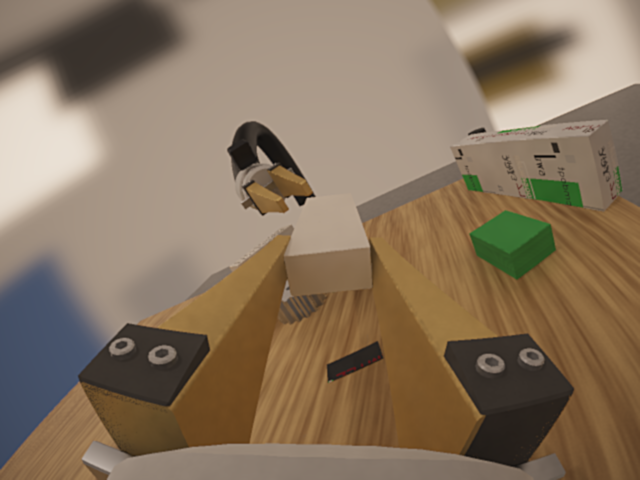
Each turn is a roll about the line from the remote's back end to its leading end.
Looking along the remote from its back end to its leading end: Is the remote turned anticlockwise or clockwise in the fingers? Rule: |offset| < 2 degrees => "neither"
Anticlockwise

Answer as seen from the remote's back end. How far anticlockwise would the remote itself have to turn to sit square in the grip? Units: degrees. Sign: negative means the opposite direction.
-8

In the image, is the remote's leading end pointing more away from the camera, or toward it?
Away
